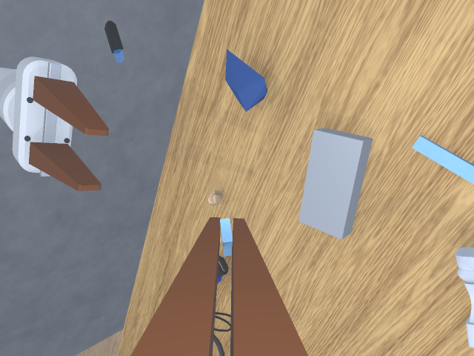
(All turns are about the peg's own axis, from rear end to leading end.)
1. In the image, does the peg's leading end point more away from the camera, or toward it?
away
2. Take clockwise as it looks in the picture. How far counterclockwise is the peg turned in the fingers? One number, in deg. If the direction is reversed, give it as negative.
10
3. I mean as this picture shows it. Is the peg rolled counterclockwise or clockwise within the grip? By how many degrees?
counterclockwise, 10°
